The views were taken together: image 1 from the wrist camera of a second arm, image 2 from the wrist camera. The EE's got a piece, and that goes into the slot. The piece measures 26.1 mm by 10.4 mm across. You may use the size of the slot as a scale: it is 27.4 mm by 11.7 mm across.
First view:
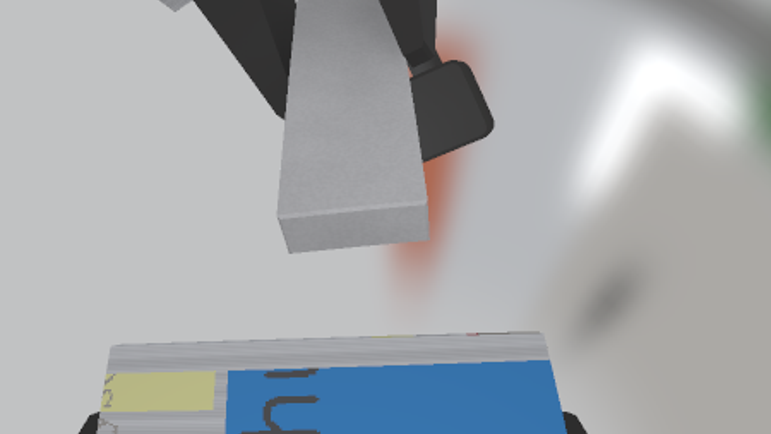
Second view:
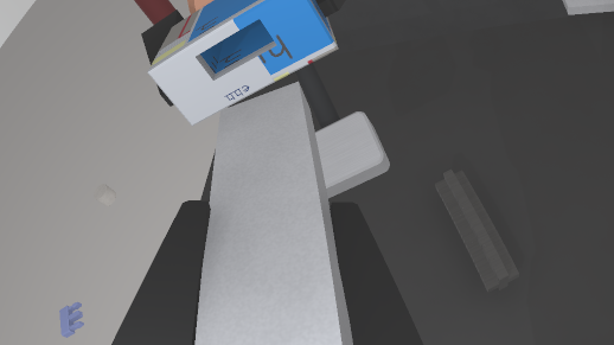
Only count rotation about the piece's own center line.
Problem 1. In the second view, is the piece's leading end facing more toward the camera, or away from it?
away
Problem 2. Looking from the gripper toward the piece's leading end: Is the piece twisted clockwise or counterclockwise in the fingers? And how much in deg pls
23° counterclockwise
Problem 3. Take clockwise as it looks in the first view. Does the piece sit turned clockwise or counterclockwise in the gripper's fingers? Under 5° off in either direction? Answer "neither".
clockwise
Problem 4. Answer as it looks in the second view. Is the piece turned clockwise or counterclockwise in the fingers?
counterclockwise
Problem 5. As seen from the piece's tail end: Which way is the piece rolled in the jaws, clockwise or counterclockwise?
counterclockwise
